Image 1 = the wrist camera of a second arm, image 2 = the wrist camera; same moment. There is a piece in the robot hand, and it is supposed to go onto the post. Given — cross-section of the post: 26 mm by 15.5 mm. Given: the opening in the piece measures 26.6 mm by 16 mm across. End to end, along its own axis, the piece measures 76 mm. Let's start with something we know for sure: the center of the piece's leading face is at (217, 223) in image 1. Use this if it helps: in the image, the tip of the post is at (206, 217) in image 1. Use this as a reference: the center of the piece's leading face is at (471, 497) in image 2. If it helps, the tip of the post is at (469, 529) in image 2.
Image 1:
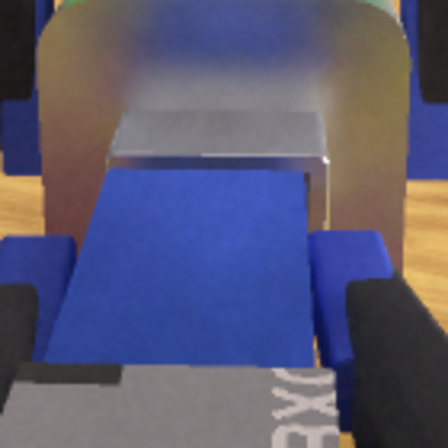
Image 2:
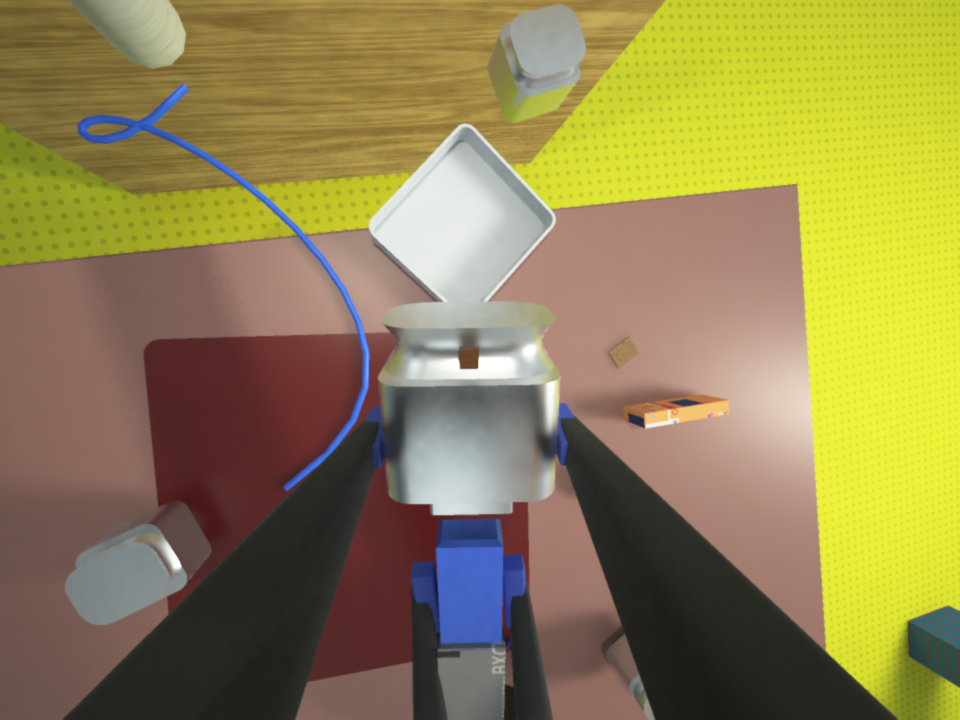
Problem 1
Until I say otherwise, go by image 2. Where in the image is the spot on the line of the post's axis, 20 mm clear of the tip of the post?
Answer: (468, 487)
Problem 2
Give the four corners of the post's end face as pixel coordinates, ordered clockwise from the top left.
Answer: (443, 519), (495, 518), (497, 538), (441, 540)
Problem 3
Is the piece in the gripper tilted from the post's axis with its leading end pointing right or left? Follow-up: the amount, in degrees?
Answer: 0°
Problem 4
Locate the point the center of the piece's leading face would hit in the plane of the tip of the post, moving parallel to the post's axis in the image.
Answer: (471, 519)
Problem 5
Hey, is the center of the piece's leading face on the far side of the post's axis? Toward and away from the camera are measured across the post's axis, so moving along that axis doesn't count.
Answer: Yes
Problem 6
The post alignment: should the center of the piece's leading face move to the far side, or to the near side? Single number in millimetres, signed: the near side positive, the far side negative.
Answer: 5.6
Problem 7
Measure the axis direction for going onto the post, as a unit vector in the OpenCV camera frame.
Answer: [0.01, 0.95, 0.32]
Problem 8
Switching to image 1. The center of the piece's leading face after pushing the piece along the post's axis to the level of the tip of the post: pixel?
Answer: (213, 255)
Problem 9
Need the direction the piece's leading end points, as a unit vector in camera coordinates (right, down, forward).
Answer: [-0.07, 0.29, -0.95]
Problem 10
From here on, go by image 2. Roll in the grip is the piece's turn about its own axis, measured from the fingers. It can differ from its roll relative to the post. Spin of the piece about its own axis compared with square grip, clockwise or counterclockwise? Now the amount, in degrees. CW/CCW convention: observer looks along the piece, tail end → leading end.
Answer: 0°
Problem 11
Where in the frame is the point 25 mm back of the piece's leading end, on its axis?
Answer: (470, 443)
